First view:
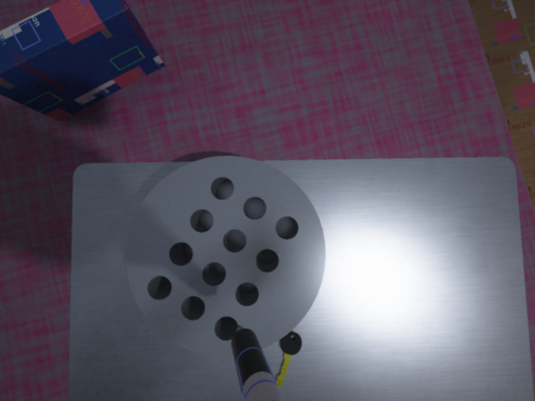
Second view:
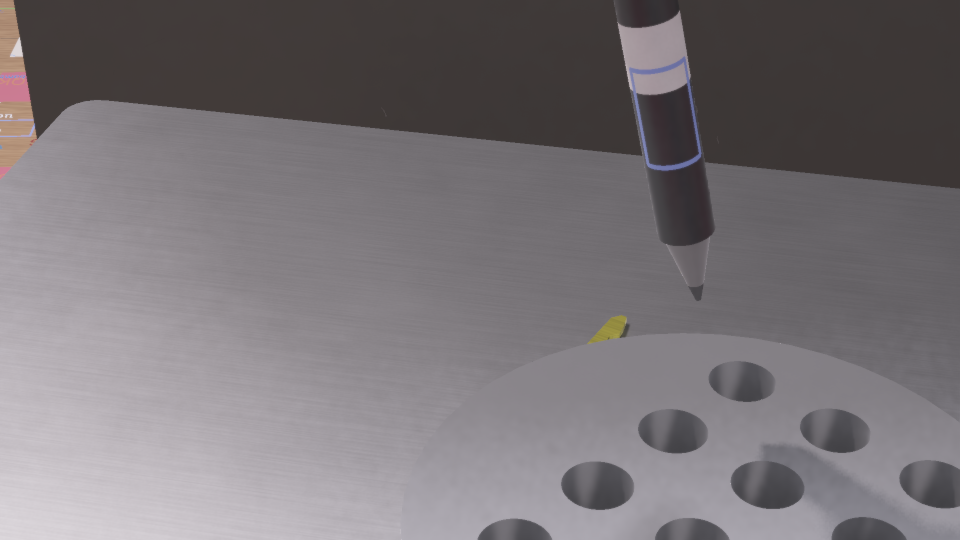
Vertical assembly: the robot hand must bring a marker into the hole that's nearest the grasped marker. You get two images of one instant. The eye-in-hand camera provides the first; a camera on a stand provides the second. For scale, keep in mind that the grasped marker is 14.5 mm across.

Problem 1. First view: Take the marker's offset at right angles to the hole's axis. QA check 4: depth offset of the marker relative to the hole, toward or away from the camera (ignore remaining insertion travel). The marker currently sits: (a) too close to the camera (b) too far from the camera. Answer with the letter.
b
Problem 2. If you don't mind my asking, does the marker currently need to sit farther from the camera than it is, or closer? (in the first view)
closer
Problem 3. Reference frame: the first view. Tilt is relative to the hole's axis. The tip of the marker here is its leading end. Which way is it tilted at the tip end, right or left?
left
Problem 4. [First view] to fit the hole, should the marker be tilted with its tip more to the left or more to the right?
right
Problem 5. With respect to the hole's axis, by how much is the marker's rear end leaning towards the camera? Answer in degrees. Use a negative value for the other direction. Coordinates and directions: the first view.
+3.1
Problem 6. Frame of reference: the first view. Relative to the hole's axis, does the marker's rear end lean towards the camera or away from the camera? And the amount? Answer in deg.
towards, 3.1°
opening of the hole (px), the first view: (247, 294)
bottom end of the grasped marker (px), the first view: (239, 326)
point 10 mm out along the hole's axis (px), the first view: (246, 298)
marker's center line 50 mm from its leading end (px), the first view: (254, 372)
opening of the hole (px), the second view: (673, 430)
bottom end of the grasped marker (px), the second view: (698, 299)
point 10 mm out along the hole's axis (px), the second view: (675, 400)
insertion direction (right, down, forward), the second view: [-0.01, 0.84, 0.55]
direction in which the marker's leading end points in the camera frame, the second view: [0.21, 0.84, 0.50]
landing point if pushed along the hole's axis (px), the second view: (687, 411)
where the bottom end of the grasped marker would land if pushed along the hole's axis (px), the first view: (243, 305)
